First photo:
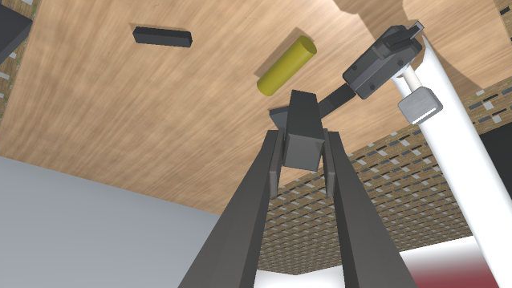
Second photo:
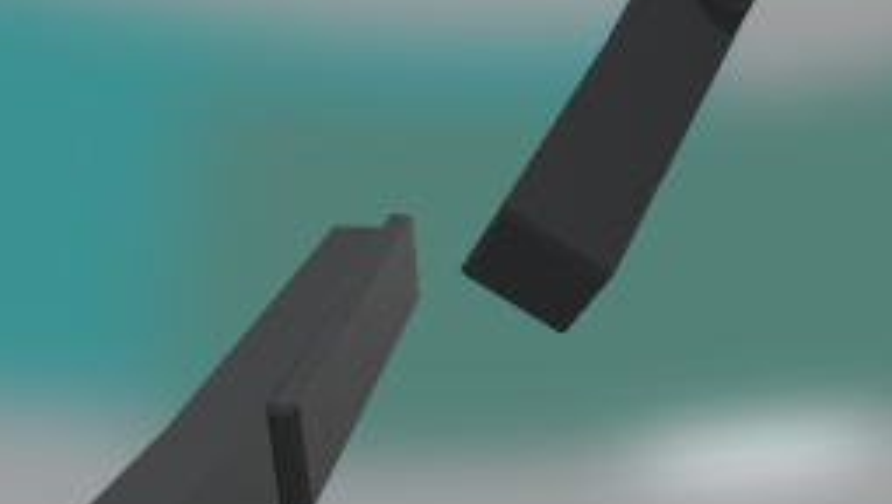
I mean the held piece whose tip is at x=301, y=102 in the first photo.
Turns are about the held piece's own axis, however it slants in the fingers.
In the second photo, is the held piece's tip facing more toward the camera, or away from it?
toward
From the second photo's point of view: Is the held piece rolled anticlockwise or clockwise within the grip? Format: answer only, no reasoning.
anticlockwise
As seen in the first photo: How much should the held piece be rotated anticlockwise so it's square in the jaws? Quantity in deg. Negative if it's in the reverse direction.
+10
